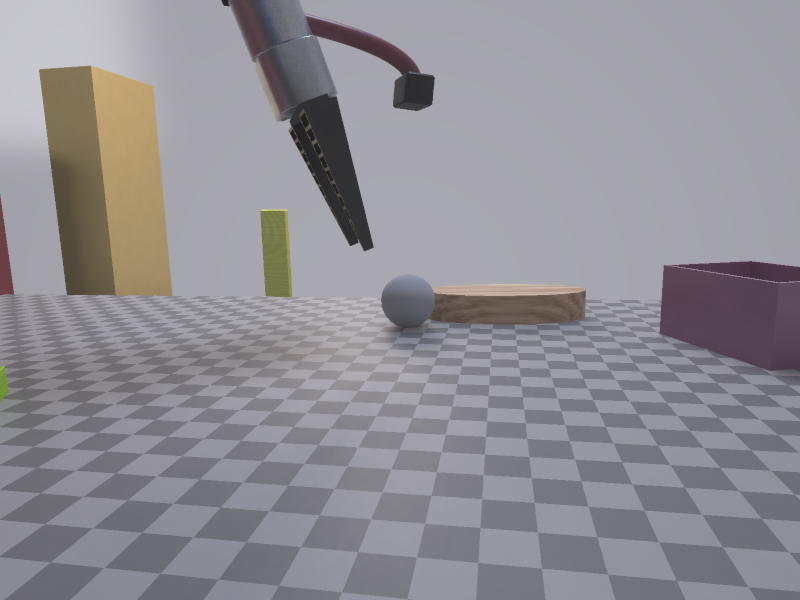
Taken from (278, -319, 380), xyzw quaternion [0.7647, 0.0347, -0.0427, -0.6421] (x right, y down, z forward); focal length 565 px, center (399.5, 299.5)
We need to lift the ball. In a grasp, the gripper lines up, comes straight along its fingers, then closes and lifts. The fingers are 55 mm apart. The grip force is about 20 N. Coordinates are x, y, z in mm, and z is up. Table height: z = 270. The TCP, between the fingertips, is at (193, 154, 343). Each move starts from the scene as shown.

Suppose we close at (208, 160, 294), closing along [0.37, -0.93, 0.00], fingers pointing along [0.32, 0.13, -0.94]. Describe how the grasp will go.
It slips out as the fingers close.

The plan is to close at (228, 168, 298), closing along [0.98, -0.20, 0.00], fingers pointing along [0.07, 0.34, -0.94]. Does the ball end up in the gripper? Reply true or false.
true

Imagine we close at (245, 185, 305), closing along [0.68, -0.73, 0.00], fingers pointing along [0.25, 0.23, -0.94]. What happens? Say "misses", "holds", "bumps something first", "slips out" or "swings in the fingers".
slips out

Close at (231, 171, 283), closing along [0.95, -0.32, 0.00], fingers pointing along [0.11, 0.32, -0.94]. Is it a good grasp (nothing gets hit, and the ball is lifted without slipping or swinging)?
Yes.

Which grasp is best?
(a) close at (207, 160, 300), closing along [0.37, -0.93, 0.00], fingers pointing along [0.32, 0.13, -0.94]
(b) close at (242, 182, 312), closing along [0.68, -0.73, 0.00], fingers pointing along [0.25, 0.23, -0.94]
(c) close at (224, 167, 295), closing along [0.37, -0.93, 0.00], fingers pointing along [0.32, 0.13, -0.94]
(c)
